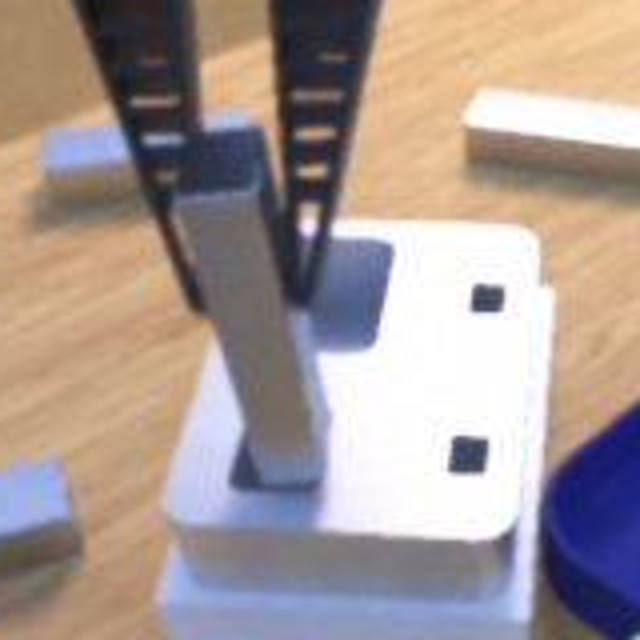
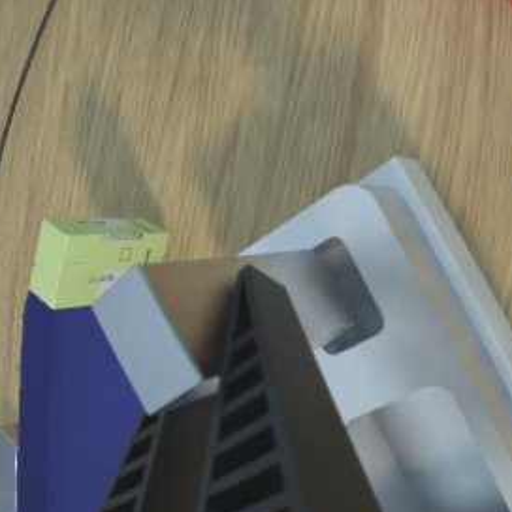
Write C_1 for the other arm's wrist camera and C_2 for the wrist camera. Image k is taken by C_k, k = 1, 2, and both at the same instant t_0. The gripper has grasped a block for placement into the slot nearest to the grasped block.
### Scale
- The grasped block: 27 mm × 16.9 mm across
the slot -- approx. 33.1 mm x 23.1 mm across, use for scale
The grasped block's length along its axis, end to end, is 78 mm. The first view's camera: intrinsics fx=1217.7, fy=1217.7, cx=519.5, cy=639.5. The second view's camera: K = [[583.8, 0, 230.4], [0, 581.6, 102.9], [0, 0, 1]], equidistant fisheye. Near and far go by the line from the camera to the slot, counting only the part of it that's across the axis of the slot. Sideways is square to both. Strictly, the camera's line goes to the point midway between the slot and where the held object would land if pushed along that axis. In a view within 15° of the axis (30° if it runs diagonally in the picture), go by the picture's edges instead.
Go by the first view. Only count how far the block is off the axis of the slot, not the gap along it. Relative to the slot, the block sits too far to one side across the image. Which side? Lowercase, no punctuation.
right
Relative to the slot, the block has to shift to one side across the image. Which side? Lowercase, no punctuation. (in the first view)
left
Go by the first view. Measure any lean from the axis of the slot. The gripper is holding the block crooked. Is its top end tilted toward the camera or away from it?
away
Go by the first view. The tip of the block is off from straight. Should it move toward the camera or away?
away
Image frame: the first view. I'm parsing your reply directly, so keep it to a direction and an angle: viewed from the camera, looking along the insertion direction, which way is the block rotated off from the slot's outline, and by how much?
counterclockwise 8.0°
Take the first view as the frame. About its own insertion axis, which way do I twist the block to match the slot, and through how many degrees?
Clockwise, through 8.0 degrees.
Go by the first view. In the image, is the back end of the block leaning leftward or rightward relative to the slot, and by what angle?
Leftward, 3.7°
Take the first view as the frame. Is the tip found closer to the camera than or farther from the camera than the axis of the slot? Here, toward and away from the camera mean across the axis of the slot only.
closer
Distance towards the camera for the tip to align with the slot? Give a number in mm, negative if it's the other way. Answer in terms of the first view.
-3.4
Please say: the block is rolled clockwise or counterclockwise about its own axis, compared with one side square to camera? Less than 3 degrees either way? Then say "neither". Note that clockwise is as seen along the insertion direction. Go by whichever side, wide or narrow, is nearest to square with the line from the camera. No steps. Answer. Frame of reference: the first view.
clockwise
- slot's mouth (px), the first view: (282, 446)
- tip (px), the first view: (297, 447)
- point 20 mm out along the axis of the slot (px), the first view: (270, 386)
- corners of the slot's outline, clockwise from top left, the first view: (250, 401), (336, 405), (316, 494), (224, 490)
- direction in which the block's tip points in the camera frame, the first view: [0.07, 0.63, 0.77]
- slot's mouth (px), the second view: (333, 296)
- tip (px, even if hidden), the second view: (315, 298)
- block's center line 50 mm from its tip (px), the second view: (223, 323)
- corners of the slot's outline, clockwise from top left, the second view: (282, 266), (338, 231), (389, 328), (327, 359)
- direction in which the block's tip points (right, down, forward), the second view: [0.55, 0.17, 0.82]
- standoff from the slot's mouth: 2.1 mm
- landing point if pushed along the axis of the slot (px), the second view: (319, 297)
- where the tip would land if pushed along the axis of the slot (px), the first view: (298, 453)
